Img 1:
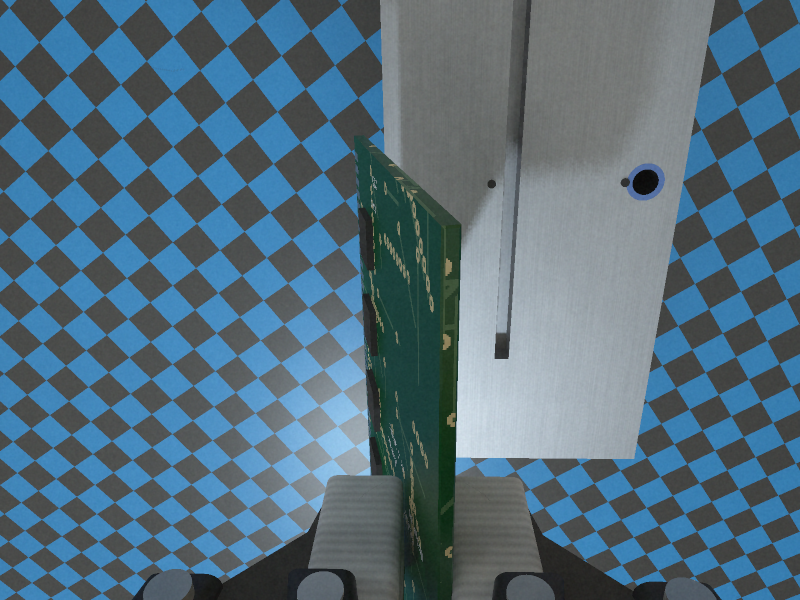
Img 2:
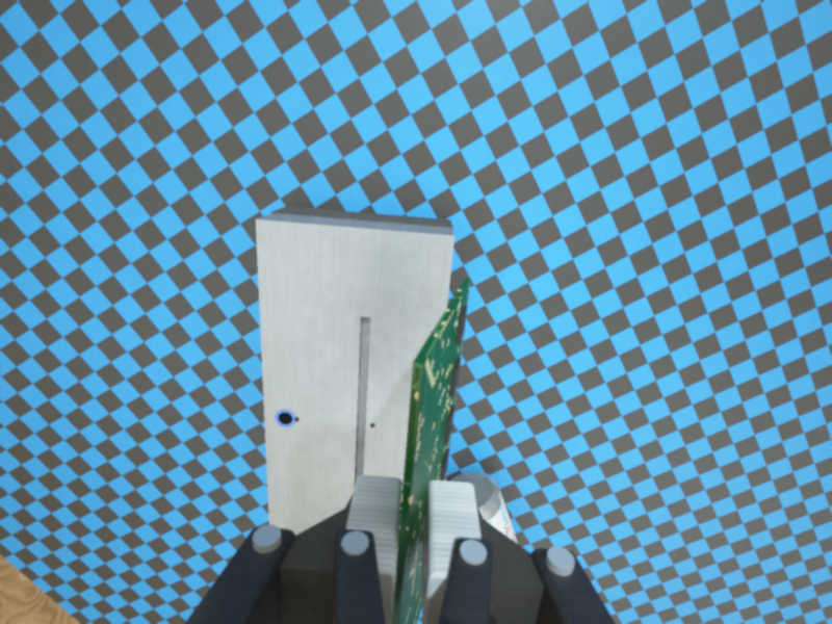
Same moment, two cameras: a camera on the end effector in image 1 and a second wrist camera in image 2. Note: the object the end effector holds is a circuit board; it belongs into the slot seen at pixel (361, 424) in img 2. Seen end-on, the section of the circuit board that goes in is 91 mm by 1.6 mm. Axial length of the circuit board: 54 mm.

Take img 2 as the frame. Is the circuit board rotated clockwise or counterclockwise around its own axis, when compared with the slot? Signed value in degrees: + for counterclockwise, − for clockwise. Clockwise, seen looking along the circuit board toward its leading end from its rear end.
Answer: 0

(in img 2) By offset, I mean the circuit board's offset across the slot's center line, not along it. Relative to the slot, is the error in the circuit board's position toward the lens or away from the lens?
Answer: Toward the lens

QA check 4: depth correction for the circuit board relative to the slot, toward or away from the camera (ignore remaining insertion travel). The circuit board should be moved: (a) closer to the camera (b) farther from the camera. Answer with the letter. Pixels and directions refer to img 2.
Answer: b

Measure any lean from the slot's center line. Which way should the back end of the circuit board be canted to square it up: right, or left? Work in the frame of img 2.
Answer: It should be canted right.

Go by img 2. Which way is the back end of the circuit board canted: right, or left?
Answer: It's canted left.
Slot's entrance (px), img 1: [511, 183]
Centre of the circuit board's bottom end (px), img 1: [370, 379]
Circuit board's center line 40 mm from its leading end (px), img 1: [415, 538]
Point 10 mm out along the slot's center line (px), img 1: [518, 193]
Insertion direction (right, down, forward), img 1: [0.04, -0.39, 0.92]
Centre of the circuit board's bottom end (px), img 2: [450, 425]
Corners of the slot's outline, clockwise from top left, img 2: [360, 317], [370, 317], [361, 514], [353, 513]
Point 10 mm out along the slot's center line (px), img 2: [357, 439]
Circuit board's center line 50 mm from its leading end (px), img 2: [404, 566]
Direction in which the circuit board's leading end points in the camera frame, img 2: [0.25, -0.31, 0.92]
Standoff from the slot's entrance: 39.4 mm
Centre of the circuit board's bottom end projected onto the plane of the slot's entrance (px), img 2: [444, 365]
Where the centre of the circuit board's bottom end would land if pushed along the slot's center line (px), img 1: [383, 299]

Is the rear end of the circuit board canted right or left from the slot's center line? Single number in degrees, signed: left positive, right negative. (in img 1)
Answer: -13

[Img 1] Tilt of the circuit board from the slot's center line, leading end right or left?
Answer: Left
